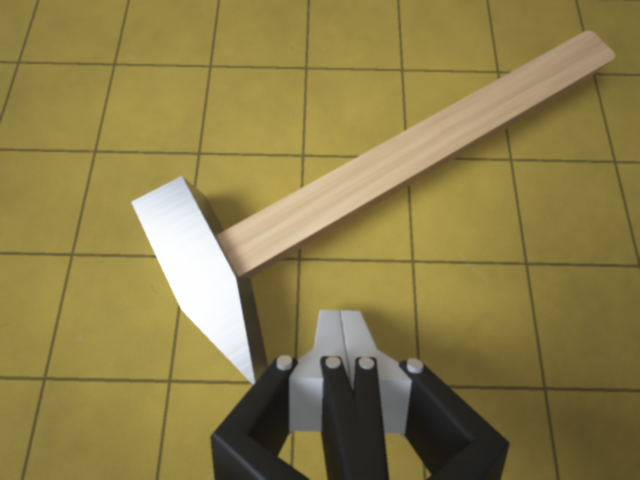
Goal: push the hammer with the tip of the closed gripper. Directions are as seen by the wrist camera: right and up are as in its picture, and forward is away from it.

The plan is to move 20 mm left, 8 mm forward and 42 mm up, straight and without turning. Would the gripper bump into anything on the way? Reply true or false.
true

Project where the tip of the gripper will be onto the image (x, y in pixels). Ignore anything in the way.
[298, 239]

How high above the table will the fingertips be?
8 mm
